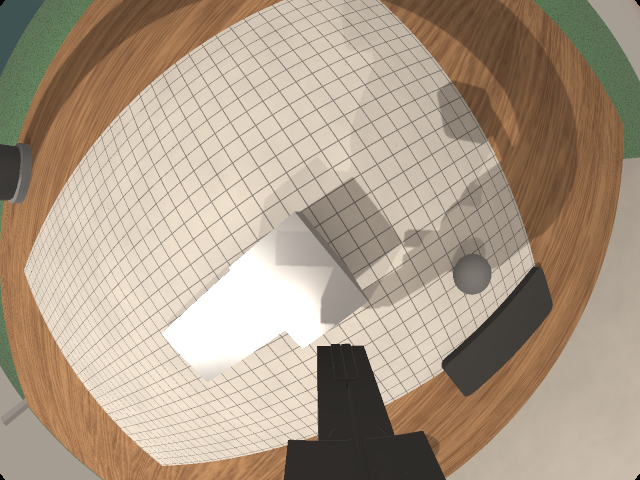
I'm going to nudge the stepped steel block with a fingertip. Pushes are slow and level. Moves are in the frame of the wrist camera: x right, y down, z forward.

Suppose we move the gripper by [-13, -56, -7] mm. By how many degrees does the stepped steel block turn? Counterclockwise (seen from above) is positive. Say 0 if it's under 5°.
27

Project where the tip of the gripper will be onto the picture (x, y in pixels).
[319, 263]

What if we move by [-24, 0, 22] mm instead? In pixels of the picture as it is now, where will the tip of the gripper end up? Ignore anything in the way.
[303, 338]

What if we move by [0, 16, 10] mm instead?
[338, 366]

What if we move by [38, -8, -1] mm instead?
[400, 337]
